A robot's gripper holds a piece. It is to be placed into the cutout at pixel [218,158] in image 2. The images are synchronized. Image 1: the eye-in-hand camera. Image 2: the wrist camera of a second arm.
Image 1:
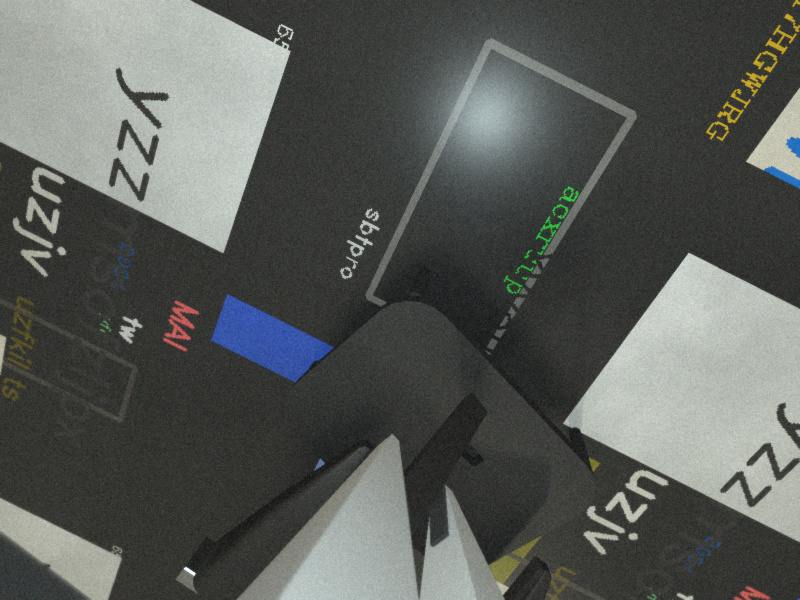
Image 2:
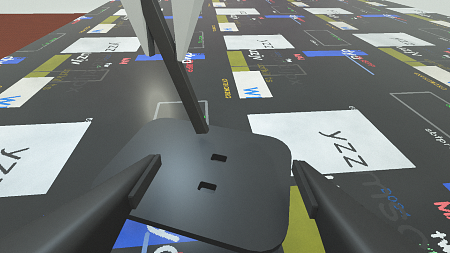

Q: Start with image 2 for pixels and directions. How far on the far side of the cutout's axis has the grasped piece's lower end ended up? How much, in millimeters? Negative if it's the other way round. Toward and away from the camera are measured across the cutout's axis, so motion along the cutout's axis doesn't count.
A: 20.8
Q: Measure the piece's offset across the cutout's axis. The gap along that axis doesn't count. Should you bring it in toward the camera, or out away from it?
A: In toward the camera
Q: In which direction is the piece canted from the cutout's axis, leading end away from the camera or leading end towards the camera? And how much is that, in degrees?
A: Towards, 6 deg
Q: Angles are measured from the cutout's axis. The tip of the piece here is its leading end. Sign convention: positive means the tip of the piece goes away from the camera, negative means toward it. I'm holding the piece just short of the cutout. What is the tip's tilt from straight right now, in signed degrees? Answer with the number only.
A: -6
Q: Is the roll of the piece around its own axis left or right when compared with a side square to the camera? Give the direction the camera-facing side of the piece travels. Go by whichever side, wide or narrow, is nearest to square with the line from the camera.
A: Left
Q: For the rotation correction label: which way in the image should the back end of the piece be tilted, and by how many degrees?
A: Right, 16°
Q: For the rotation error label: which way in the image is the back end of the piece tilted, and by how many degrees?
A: Left, 16°
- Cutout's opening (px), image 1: [470, 455]
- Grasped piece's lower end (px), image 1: [475, 405]
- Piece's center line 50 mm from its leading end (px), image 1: [429, 470]
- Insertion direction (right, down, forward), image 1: [0.16, -0.34, 0.93]
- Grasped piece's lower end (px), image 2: [202, 131]
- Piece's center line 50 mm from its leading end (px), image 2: [172, 59]
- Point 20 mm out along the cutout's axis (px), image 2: [218, 133]
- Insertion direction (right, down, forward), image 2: [-0.01, 0.78, 0.63]
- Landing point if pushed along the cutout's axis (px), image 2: [203, 136]
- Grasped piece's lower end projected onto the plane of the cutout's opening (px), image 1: [475, 399]
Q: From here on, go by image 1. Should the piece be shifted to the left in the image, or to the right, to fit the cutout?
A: It should be shifted to the left.
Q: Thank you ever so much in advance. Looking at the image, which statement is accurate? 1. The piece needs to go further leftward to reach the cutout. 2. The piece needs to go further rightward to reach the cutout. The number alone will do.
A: 1
